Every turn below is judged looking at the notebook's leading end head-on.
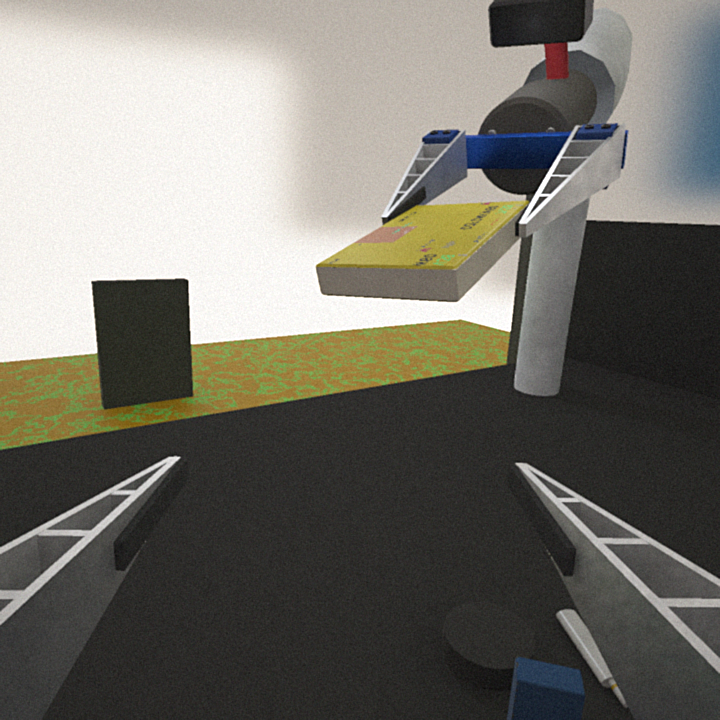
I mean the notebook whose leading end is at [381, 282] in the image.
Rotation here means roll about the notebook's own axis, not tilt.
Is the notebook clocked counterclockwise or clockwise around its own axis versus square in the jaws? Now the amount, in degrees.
Counterclockwise, 4°

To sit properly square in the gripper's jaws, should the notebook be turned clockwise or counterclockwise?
Clockwise
